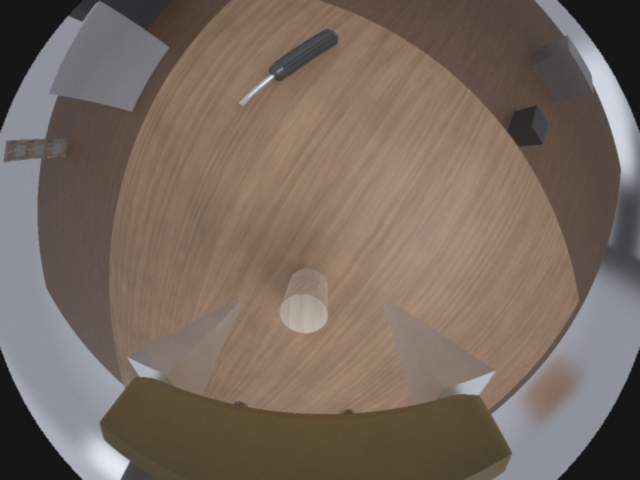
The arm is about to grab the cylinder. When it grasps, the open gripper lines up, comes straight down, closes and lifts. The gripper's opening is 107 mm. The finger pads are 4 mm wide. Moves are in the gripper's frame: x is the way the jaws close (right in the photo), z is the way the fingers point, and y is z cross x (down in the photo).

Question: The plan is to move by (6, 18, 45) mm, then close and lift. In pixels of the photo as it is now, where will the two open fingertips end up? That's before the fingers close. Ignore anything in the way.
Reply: (265, 294) and (375, 294)

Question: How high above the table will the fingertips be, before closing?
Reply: 20 mm

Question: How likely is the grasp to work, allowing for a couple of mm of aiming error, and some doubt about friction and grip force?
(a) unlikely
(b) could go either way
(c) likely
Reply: c
